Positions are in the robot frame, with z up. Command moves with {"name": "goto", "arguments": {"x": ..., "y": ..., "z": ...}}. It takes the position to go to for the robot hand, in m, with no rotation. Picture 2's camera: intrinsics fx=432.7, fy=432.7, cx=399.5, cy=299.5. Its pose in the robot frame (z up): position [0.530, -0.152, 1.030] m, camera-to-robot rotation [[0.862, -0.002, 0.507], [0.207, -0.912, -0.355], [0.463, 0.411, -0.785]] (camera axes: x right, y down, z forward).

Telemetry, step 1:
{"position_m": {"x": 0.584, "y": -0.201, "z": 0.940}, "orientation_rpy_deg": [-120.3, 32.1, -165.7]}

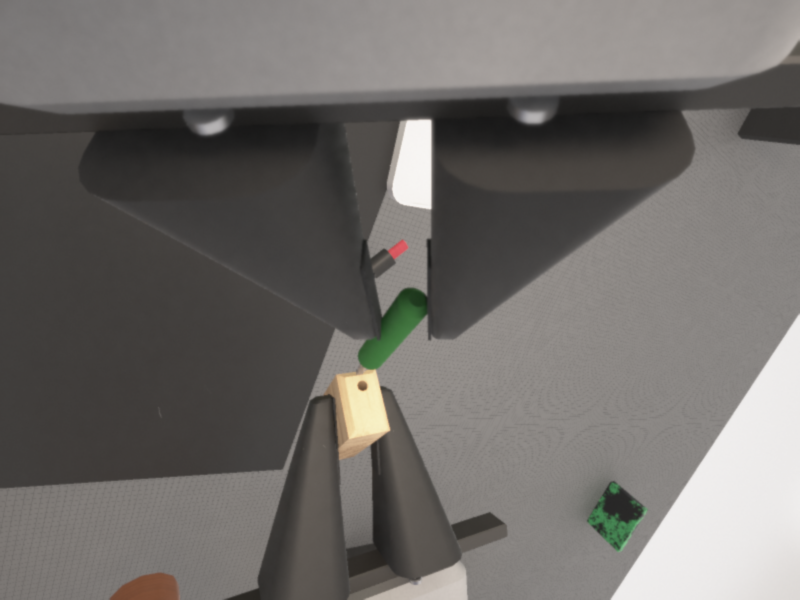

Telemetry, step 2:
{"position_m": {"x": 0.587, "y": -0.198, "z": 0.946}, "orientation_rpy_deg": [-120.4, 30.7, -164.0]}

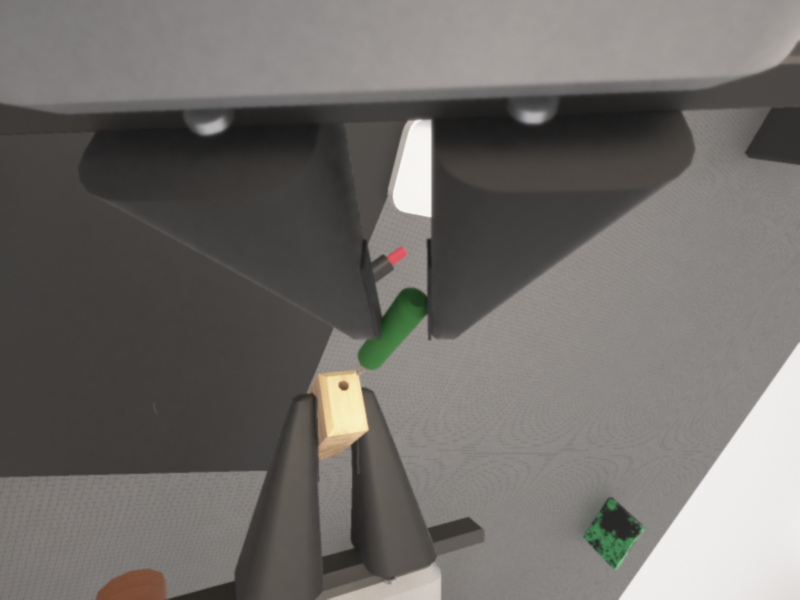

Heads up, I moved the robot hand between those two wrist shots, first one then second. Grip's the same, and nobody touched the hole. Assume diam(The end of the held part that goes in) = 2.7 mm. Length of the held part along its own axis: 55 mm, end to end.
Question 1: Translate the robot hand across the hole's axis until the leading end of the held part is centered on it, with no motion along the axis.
{"name": "goto", "arguments": {"x": 0.586, "y": -0.198, "z": 0.946}}
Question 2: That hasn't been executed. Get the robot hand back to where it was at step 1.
{"name": "goto", "arguments": {"x": 0.584, "y": -0.201, "z": 0.940}}
